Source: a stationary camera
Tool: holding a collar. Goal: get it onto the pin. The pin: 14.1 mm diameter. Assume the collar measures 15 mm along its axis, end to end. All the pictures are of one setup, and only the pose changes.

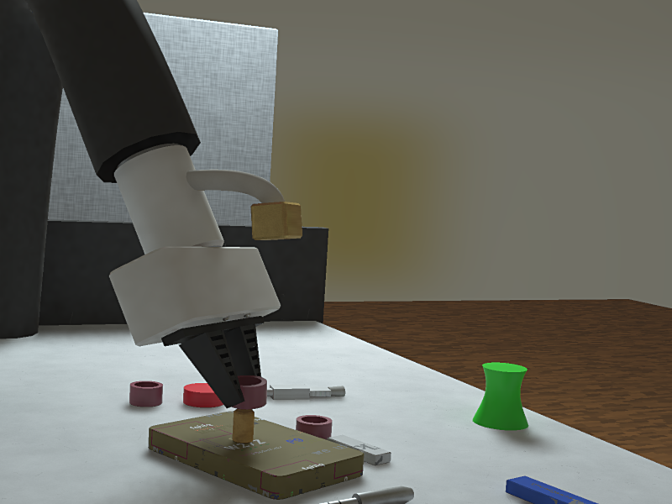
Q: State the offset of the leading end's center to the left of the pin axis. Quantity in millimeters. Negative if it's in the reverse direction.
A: -1.5
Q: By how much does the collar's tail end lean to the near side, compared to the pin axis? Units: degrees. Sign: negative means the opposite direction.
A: 4
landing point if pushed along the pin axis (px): (246, 411)

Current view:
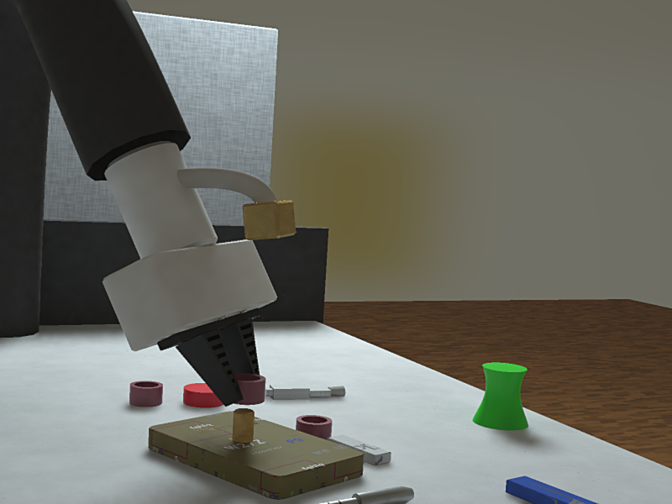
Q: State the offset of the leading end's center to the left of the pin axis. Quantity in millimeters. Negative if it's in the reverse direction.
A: 0.0
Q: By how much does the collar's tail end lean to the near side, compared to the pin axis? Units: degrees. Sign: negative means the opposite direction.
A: 0
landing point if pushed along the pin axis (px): (244, 410)

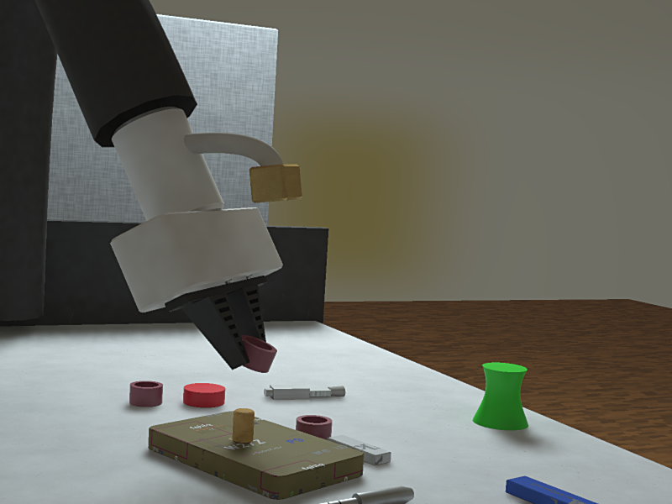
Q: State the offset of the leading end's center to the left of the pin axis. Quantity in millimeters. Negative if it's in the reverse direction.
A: -2.4
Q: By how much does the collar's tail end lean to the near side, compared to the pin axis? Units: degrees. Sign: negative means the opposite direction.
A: 3
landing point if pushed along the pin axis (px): (247, 408)

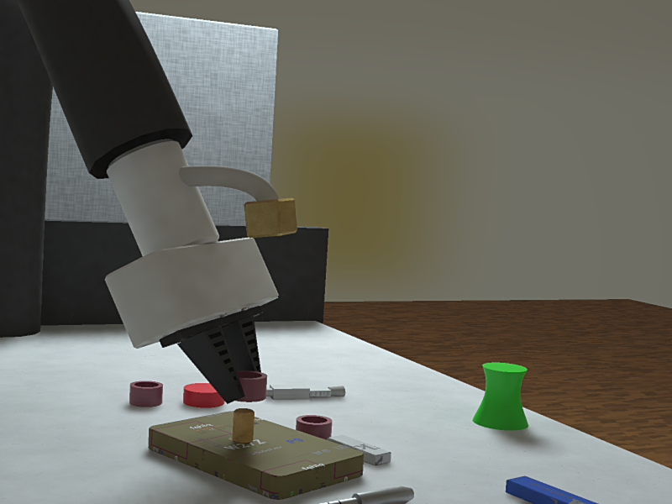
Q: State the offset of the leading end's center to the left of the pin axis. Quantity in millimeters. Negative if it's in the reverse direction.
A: -0.9
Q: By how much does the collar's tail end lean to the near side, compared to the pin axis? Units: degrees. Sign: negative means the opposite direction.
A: 0
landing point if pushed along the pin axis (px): (245, 409)

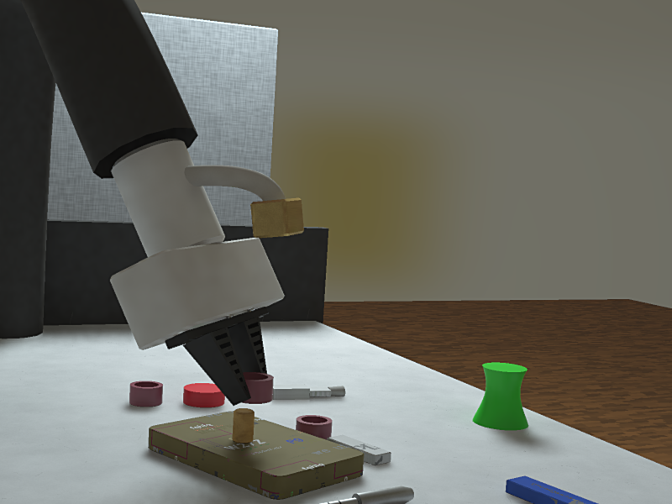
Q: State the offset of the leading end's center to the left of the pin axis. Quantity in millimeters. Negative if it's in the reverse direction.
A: -5.1
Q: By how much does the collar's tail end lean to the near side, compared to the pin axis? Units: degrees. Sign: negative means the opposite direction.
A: 0
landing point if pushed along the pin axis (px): (251, 412)

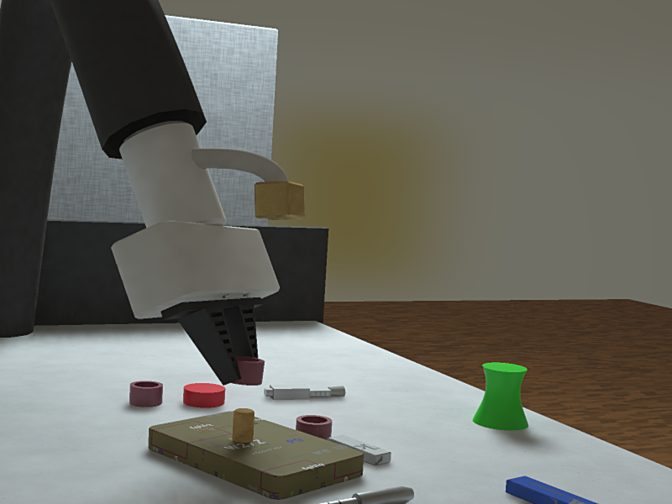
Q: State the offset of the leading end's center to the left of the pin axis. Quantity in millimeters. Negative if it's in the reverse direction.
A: 2.3
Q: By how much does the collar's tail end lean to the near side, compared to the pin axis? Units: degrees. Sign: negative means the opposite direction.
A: -4
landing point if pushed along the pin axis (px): (240, 409)

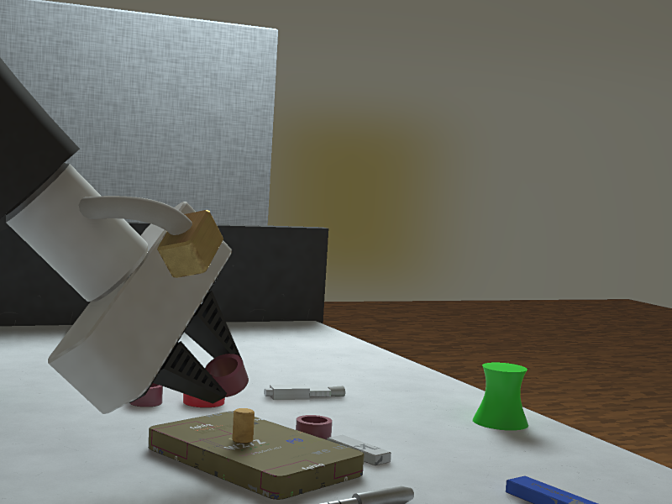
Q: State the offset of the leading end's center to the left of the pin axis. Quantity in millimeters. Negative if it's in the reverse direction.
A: 10.7
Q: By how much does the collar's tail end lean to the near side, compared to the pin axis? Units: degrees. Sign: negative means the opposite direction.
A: 27
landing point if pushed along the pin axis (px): (228, 407)

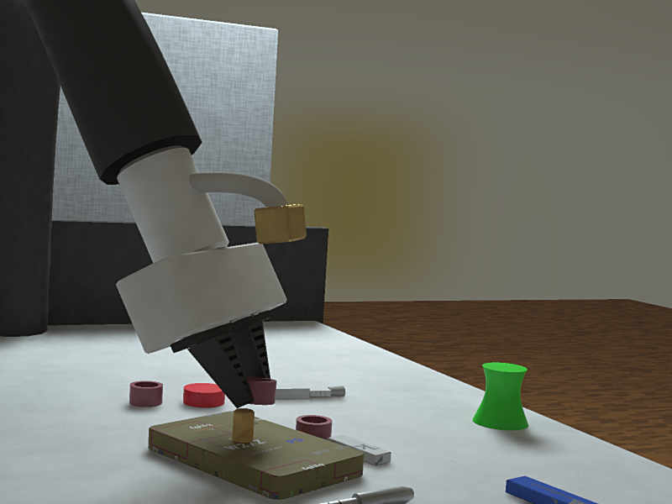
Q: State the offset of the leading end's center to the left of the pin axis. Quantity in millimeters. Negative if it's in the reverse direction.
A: -7.1
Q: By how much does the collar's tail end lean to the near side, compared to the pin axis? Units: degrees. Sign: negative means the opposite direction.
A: -6
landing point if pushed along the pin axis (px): (254, 408)
